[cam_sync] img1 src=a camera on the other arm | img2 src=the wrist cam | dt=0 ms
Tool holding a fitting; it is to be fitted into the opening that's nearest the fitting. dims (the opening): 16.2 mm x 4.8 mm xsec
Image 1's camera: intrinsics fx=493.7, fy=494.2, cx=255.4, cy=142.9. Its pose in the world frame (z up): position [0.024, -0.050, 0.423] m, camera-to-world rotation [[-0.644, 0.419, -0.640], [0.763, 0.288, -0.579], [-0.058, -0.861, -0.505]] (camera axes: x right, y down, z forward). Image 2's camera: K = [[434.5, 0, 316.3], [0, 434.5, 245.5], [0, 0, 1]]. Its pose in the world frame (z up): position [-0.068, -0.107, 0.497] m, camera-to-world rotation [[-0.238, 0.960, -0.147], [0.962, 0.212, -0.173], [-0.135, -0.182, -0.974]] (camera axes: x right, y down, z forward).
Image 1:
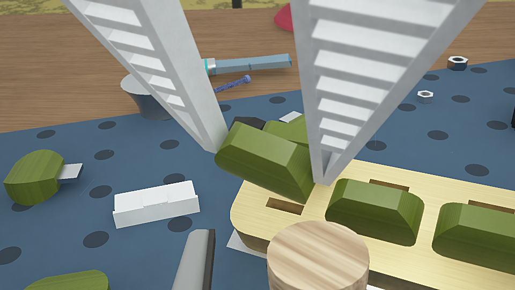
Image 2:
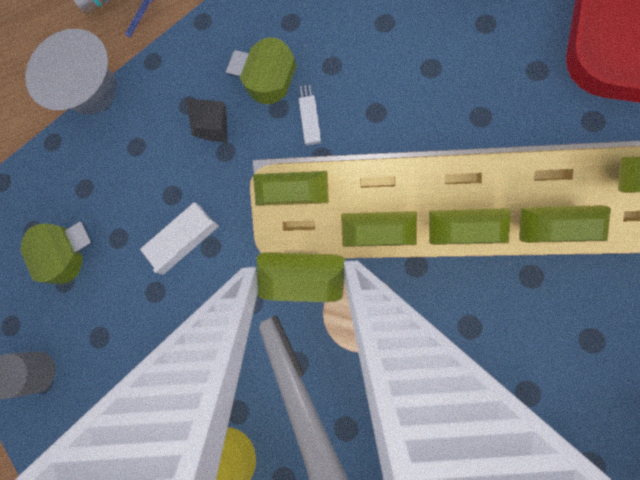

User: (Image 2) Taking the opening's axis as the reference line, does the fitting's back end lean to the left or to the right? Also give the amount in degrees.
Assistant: 9° right

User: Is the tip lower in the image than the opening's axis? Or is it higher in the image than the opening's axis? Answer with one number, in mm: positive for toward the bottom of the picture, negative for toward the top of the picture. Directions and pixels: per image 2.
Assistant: +7

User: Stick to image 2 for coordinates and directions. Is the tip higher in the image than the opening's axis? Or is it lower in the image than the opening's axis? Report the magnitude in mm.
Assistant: 7 mm lower

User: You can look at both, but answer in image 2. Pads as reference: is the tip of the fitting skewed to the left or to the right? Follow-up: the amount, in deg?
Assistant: 0°

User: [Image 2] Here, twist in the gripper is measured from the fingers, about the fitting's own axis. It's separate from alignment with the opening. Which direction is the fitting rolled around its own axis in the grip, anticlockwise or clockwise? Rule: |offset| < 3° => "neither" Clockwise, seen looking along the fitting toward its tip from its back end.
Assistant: Clockwise

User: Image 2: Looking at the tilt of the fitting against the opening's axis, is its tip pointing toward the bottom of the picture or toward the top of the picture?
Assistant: Up

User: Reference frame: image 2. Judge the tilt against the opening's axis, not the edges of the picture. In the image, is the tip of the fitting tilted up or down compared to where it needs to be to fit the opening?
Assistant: up

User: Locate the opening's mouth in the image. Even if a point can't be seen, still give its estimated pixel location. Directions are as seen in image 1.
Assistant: (284, 206)

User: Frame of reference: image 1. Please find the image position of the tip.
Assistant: (276, 190)

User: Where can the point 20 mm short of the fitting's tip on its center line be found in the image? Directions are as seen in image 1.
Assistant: (270, 167)

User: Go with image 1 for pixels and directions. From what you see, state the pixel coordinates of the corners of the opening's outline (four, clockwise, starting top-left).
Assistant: (269, 196), (304, 205), (300, 215), (265, 206)

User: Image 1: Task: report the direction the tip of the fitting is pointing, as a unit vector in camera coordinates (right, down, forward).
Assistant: [0.15, 0.46, 0.87]

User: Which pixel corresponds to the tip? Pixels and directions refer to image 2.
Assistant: (301, 253)

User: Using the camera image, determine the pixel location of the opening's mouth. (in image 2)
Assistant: (298, 225)

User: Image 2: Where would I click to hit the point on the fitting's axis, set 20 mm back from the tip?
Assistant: (300, 272)

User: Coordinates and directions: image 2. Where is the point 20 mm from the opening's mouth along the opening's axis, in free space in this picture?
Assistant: (291, 234)

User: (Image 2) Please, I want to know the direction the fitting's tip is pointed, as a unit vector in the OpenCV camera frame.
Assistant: [-0.02, -0.34, 0.94]

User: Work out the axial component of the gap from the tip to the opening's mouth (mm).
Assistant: 26

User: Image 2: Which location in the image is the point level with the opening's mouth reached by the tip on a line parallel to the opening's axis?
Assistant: (309, 240)

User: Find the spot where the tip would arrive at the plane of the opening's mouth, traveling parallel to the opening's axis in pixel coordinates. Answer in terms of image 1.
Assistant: (289, 224)
